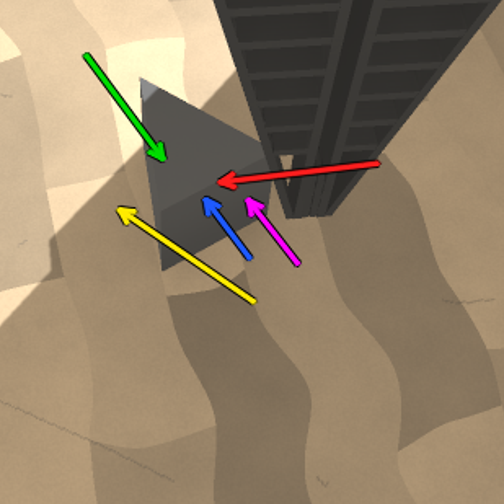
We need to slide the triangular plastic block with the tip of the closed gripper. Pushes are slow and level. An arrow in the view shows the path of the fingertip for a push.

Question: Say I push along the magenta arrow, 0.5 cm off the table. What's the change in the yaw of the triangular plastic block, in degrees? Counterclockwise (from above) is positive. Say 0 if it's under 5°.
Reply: 25
